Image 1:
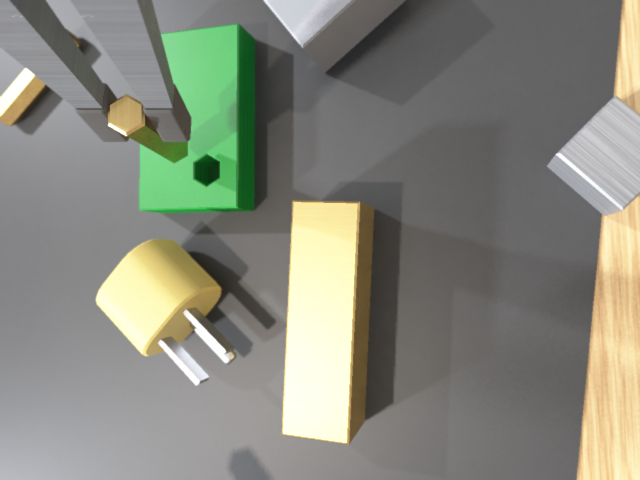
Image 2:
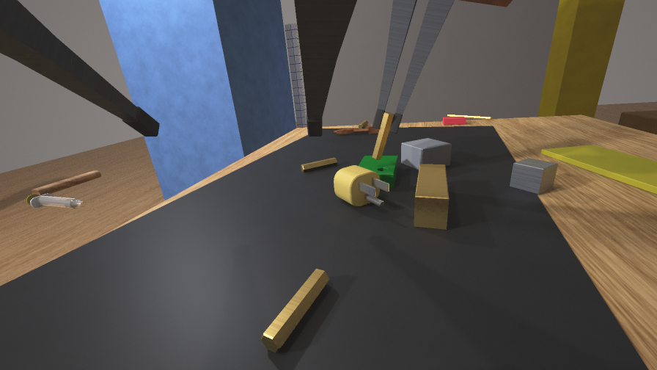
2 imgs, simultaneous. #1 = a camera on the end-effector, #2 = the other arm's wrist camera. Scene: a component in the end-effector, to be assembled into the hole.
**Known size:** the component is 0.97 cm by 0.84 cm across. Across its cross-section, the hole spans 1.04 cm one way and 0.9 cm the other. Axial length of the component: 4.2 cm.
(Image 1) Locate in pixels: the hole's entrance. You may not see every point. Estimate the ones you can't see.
(206, 169)
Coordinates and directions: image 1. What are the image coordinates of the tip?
(174, 148)
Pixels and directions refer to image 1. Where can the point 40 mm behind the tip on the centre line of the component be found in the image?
(129, 116)
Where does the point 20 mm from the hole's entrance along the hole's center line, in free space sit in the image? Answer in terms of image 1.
(172, 159)
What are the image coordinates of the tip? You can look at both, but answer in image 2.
(376, 158)
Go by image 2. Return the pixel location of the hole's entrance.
(382, 169)
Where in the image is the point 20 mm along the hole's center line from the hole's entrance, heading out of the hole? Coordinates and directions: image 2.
(382, 148)
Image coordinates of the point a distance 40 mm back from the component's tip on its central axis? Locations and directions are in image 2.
(388, 115)
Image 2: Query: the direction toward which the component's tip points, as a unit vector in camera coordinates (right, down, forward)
[-0.17, 0.87, 0.45]
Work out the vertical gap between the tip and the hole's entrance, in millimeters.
9 mm
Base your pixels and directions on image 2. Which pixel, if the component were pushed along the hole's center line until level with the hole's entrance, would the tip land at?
(376, 167)
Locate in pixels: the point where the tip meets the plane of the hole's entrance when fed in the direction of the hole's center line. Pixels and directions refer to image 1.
(189, 153)
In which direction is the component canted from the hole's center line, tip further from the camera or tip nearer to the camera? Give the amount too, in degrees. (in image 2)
Further, 3°
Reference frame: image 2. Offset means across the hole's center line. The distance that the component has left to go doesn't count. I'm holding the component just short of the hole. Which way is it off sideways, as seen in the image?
Left.
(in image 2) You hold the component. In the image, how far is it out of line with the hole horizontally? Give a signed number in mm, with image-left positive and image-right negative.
+5 mm
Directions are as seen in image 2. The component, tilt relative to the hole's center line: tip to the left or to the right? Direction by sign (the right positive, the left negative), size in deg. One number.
-16
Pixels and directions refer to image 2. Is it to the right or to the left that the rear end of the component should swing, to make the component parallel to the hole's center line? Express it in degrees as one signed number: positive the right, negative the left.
-16
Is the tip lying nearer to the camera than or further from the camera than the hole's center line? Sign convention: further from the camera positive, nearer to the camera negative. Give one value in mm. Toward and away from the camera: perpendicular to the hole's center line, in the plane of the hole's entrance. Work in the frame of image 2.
6
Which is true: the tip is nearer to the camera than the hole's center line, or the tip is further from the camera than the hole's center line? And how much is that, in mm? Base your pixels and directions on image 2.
Further, 6 mm
